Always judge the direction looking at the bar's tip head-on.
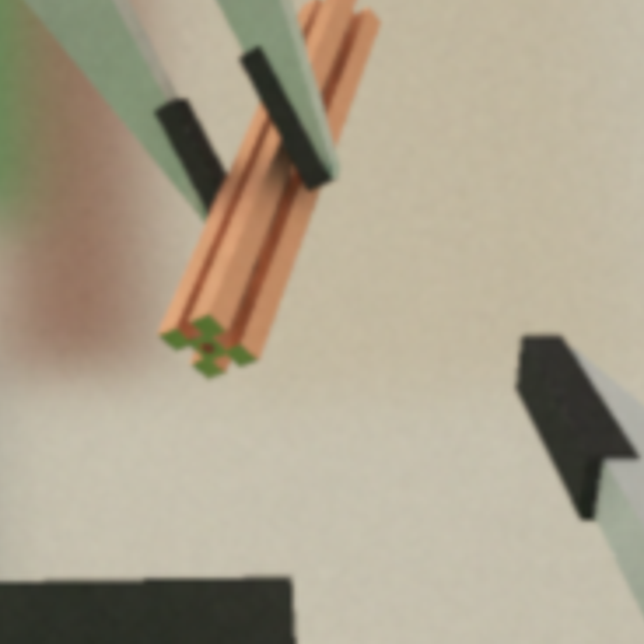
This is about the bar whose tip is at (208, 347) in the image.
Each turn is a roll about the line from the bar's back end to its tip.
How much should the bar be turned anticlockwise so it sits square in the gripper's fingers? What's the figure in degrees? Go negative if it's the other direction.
-6
